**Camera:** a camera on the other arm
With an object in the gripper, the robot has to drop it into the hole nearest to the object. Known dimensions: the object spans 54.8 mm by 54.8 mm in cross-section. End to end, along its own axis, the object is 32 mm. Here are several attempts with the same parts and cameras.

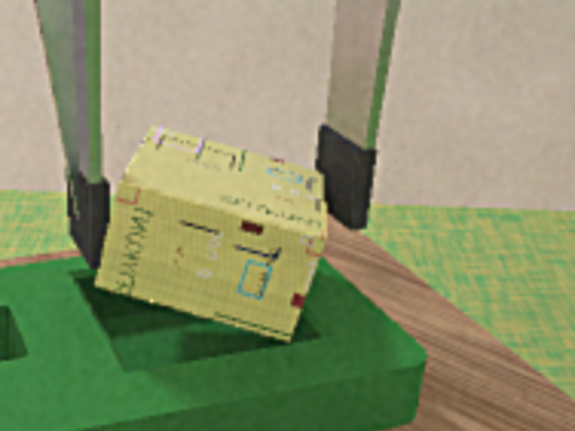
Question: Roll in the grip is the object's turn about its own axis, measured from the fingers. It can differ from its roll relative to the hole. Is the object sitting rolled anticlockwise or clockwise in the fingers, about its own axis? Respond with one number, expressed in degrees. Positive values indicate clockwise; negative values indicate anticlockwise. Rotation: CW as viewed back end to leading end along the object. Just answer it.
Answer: +28.1
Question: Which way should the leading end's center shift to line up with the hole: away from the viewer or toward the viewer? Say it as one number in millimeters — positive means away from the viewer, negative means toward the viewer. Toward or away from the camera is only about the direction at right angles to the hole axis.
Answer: -2.4
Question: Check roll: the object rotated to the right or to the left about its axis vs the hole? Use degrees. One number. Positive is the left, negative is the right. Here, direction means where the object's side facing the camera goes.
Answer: +27.7
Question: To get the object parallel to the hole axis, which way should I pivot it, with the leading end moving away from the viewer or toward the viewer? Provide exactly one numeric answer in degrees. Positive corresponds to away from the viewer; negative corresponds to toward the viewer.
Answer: +2.0
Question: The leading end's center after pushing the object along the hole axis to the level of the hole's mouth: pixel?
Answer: (200, 297)

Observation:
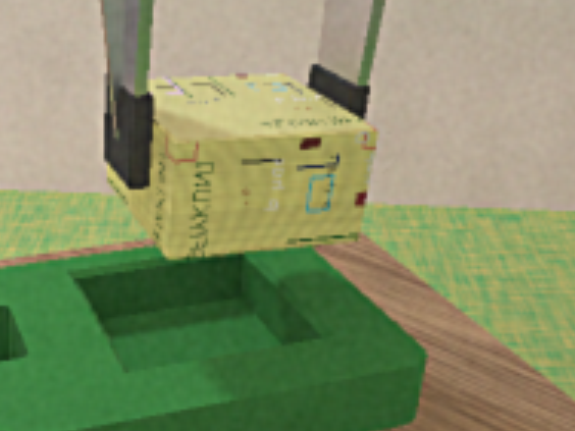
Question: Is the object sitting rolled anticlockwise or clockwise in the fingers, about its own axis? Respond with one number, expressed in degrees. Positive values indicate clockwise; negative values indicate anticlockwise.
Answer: 0.0
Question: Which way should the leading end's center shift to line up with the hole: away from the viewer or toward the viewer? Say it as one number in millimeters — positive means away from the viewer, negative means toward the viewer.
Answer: -3.7
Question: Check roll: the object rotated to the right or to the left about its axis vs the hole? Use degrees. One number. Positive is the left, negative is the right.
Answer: 0.0
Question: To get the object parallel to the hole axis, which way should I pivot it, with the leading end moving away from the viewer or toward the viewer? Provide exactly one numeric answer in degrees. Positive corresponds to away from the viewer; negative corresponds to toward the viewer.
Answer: +1.2
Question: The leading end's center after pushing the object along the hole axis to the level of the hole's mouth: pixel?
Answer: (220, 296)
